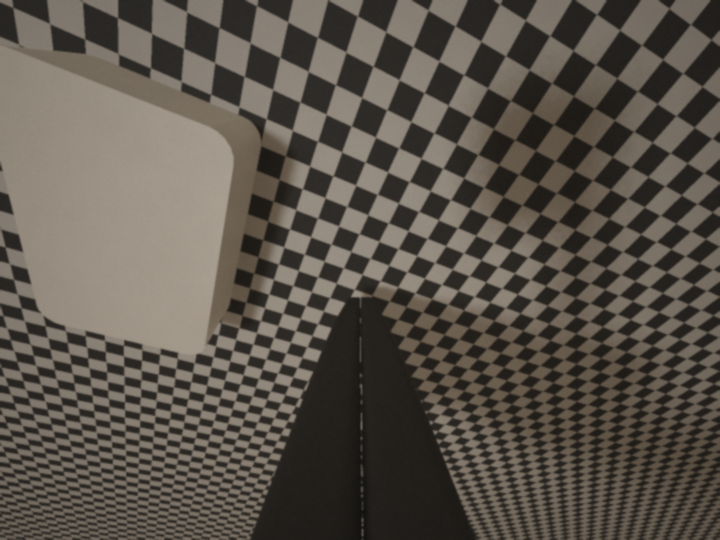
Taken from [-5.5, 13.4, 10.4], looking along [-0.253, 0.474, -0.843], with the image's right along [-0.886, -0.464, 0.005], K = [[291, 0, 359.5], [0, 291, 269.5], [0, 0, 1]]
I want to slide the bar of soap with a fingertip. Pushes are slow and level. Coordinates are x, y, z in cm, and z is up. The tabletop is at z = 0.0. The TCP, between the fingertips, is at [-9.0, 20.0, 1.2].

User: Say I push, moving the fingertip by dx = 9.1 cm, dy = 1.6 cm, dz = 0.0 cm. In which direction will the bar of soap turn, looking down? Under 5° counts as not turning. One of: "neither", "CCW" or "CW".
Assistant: CW

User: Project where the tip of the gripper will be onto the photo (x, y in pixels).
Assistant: [109, 241]

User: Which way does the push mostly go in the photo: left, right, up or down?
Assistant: left

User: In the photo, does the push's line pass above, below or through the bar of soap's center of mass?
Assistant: Below it

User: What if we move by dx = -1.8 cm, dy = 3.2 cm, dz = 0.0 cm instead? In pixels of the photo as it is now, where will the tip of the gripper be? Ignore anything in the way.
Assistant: [362, 365]

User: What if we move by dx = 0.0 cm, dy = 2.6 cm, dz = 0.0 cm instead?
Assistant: [332, 344]

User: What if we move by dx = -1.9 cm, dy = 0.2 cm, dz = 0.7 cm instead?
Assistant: [399, 335]
